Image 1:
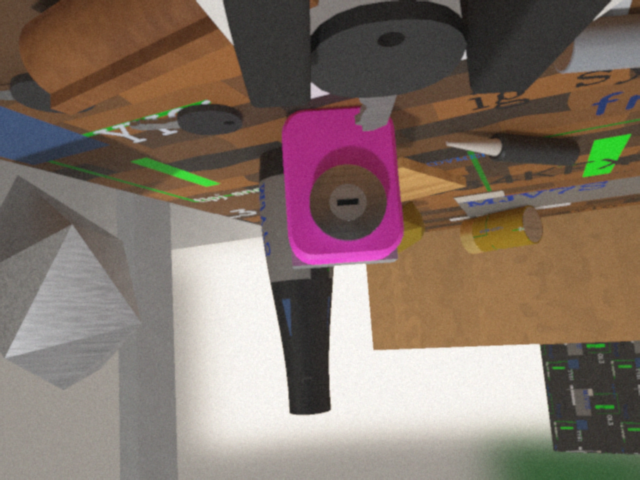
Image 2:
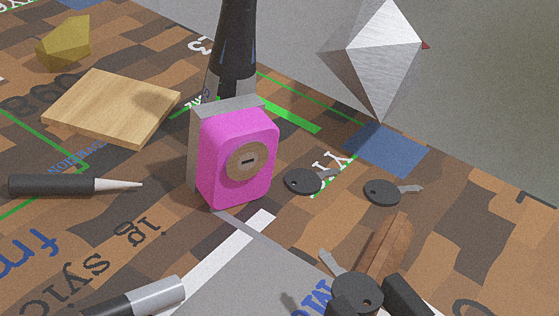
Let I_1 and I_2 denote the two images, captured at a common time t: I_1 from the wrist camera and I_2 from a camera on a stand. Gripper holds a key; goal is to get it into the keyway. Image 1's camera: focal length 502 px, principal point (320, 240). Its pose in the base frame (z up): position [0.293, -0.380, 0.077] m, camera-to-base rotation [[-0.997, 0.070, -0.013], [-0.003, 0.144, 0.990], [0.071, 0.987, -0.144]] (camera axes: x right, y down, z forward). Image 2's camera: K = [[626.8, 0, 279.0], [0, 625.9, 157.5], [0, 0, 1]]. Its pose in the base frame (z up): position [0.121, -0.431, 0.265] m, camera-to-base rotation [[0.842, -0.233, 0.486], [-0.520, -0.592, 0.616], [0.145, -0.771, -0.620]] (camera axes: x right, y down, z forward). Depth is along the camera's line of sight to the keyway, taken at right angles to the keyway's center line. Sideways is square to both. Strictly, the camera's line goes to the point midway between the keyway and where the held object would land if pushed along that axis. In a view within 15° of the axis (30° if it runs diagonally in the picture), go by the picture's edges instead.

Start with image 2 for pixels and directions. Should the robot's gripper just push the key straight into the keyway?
Yes. It's lined up and straight, so push it straight in.
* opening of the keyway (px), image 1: (348, 202)
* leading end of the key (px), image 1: (367, 126)
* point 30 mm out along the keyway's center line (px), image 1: (353, 180)
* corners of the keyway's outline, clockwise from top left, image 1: (336, 199), (359, 197), (359, 204), (337, 206)
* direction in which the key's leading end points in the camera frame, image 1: [0.01, 0.14, 0.99]
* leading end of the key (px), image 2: (320, 249)
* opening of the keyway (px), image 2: (247, 161)
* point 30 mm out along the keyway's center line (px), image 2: (274, 194)
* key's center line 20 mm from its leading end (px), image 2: (344, 278)
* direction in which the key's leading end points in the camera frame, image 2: [-0.53, -0.59, 0.61]
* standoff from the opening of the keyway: 74.5 mm
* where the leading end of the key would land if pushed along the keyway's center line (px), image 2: (248, 161)
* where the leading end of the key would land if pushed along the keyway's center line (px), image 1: (347, 202)
